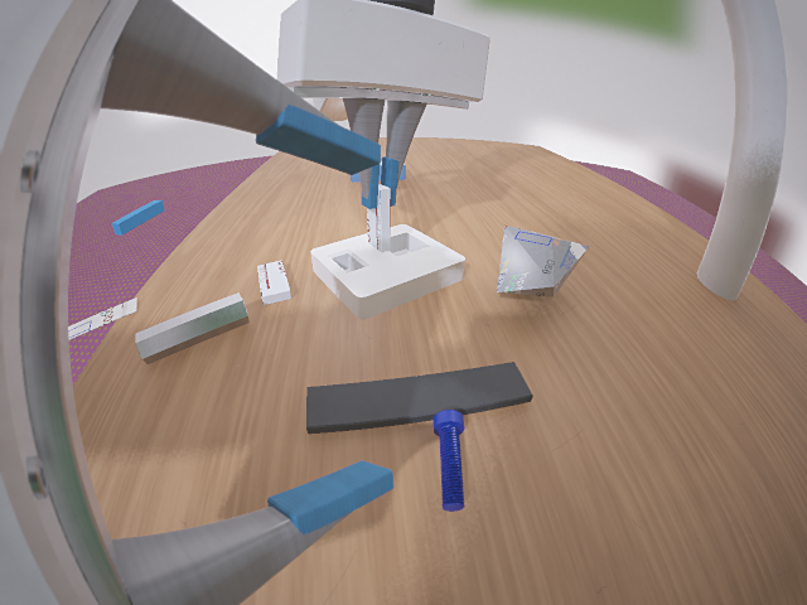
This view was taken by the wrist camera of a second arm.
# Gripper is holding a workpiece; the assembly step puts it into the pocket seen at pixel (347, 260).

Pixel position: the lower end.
(379, 246)

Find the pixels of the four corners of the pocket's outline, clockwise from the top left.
(330, 255), (347, 250), (365, 265), (348, 270)

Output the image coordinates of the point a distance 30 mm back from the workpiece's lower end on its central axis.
(377, 205)

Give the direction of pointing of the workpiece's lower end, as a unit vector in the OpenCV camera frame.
[-0.01, 0.82, 0.57]

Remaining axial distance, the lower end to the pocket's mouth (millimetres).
2 mm

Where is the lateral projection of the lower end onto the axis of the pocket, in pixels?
(347, 257)

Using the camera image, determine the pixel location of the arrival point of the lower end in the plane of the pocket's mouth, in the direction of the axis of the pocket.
(379, 249)

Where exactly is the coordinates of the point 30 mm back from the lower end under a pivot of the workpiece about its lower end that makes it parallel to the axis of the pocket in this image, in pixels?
(378, 205)

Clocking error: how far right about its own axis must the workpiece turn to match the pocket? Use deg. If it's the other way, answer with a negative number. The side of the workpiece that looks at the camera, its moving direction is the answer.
+2

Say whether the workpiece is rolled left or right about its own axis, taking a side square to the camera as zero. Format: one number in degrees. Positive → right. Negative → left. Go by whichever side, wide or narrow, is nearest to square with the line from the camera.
+30

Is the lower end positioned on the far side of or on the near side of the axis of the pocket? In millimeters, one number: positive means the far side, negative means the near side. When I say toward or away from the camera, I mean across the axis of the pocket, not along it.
+13

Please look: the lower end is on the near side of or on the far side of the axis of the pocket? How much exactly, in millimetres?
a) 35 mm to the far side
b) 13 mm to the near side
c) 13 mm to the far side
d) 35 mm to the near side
c

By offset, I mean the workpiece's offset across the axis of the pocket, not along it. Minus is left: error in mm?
21 mm

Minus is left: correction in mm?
-21 mm

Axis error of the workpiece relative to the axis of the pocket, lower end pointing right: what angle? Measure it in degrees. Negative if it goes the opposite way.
0
